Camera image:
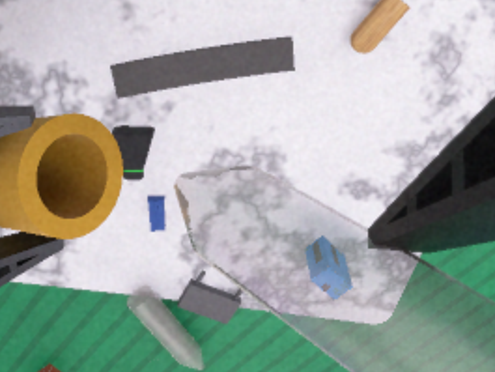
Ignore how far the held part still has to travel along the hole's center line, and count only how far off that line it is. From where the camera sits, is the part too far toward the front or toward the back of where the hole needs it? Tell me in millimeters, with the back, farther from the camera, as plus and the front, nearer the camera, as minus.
+5.8 mm
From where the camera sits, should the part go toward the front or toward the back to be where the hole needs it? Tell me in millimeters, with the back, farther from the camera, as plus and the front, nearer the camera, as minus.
-5.8 mm
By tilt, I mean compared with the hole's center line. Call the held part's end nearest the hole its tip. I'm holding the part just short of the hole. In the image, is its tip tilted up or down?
Up
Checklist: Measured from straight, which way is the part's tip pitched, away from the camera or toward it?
The tip is pitched 6° away from the camera.
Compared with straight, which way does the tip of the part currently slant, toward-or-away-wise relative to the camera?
Away from the camera
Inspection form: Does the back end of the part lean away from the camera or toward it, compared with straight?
The back end leans 6° toward the camera.
